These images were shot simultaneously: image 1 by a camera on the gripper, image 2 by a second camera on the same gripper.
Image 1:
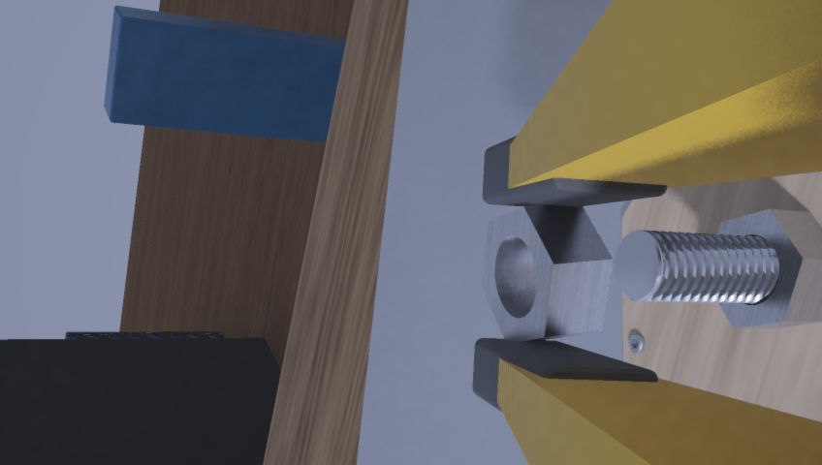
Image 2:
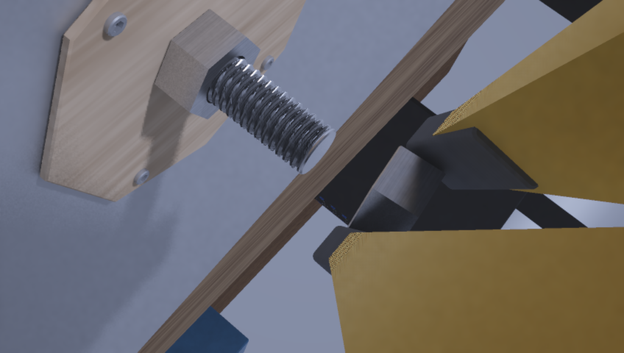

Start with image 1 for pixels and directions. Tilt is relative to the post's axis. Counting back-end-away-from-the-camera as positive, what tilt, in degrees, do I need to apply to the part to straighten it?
-3 degrees
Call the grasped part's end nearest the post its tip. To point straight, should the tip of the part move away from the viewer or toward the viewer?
away
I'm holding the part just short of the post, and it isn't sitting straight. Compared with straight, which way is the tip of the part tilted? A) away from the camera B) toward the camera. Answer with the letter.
B
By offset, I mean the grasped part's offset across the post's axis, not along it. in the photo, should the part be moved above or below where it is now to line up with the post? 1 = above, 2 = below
1
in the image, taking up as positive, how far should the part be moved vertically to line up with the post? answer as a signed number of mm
+1.3 mm
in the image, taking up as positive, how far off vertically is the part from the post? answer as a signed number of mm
-1.3 mm
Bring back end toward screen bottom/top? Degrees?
Toward screen top, 6°
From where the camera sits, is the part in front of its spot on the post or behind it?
in front
